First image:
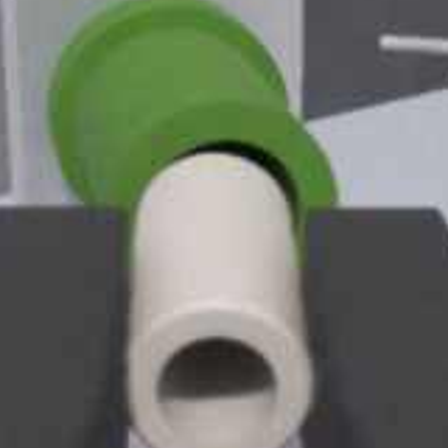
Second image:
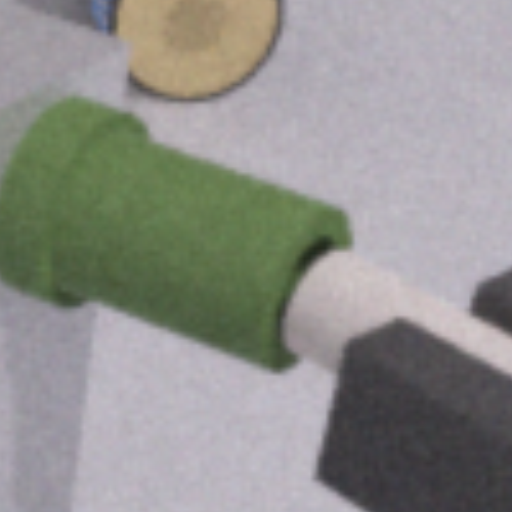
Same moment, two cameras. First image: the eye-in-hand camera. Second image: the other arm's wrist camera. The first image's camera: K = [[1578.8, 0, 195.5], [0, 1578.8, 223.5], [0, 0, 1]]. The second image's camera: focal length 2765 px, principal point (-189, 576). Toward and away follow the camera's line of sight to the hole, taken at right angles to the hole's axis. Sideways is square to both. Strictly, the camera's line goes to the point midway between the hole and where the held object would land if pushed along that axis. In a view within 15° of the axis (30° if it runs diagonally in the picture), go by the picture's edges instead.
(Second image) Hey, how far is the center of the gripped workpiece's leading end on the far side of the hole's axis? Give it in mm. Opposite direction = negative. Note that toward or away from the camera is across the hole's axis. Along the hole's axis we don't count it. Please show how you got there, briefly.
The second image: leading end at (321, 302), hole at (307, 290)
The first image: leading end at (213, 226), hole at (224, 215)
Let g be the gap along the axis, d the offset away from the second image's camera, and s the offset downward in the second image
s ≈ 0.6 mm
In the second image it looks 1.9 mm out along the axis: 0.92 g + 0.38 d = 1.9
In the first image it looks 0.3 mm out along the axis: 0.37 g + 0.77 d + 0.52 s = 0.3
Solving: g = 2.6 mm, d = -1.3 mm
=> -1.3

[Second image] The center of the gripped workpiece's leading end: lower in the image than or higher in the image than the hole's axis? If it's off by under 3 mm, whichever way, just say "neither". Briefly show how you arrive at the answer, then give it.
Leading end at (321, 302), hole at (307, 290)
Gap along the axis ≈ 2.5 mm
Pushed straight in, it lands at (300, 294)
Its miss has a component of 5.7 px down in the image
Scale that way ≈ 9.59 px/mm
Offset = 5.7 / 9.59 = 0.6 mm
=> neither

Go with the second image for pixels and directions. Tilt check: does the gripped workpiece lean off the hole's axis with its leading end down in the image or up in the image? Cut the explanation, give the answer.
up

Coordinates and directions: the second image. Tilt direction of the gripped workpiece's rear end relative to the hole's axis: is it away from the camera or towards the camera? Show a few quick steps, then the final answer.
If it were straight, the gripped workpiece would be seen about 68° from end-on
It's seen about 61° from end-on
Its rear end leans 68 - 61 = 7° towards the camera, so its leading end points away from the camera
=> towards
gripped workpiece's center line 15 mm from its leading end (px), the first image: (215, 309)
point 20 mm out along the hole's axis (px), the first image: (278, 311)
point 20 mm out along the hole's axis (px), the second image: (477, 354)
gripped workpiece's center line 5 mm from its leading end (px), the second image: (358, 322)
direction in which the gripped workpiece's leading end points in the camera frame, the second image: [-0.67, -0.48, 0.57]
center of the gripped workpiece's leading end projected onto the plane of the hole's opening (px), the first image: (207, 216)

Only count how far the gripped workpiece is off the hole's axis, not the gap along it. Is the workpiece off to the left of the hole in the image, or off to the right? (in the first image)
It's off to the left.

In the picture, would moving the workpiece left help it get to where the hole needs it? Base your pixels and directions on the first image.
No
